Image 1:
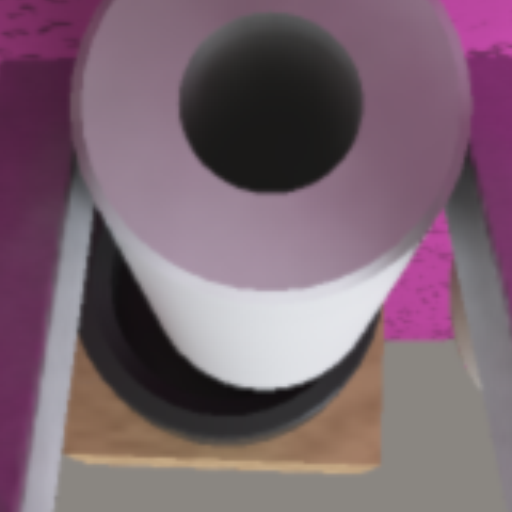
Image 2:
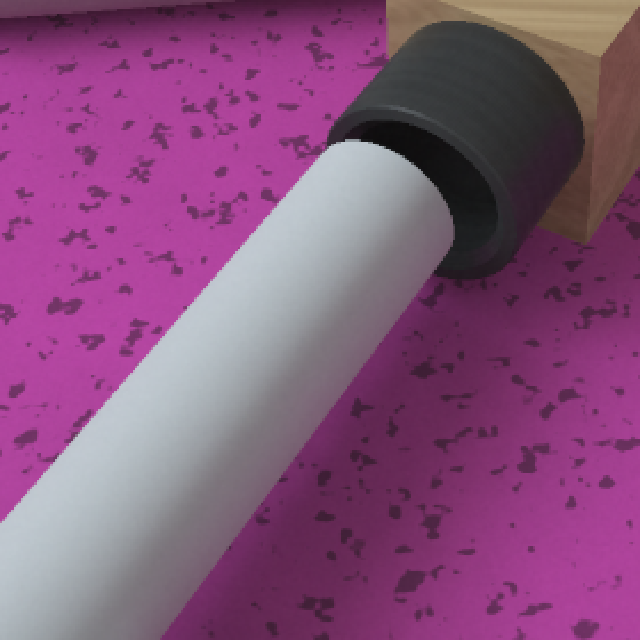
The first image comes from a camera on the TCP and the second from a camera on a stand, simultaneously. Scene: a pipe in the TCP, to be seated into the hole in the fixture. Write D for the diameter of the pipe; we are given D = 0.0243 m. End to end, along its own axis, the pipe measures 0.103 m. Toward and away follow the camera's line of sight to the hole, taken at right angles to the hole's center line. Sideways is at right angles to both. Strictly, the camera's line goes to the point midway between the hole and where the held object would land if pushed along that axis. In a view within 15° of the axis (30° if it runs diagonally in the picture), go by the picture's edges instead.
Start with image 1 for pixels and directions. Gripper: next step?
Move the pipe 4 mm left. Then slide it straight in.
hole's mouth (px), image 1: [226, 281]
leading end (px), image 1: [264, 274]
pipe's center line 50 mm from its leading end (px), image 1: [266, 215]
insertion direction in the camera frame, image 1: [0.00, 0.14, 0.99]
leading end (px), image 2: [383, 204]
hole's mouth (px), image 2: [418, 196]
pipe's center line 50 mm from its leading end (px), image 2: [195, 438]
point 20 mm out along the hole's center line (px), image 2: [350, 282]
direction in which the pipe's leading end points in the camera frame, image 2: [0.49, -0.58, 0.65]
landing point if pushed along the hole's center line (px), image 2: [395, 189]
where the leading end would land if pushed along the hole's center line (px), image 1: [263, 278]
